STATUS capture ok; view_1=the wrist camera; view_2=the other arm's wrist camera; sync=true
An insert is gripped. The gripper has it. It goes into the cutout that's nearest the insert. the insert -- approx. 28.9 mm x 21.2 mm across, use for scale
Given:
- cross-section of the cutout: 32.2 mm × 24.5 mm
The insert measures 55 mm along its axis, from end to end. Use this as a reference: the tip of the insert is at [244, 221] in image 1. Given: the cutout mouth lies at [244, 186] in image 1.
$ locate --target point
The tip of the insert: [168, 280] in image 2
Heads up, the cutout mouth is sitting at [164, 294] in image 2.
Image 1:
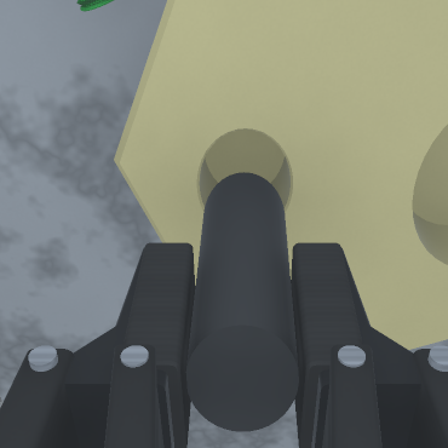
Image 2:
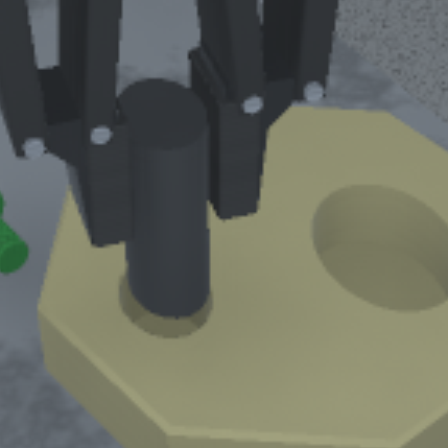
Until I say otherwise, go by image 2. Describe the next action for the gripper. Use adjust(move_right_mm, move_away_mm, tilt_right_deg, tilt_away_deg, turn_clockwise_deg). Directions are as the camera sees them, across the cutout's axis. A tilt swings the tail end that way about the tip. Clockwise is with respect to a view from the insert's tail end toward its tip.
adjust(-1.1, 4.7, 1, 0, 0)
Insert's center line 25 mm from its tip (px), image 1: [243, 281]
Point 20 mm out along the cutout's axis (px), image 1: [245, 227]
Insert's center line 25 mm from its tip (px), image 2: [165, 209]
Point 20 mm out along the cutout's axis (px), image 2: [162, 240]
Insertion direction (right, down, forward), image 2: [0.01, 0.69, 0.73]
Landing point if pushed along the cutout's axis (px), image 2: [169, 306]
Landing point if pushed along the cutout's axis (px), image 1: [244, 201]
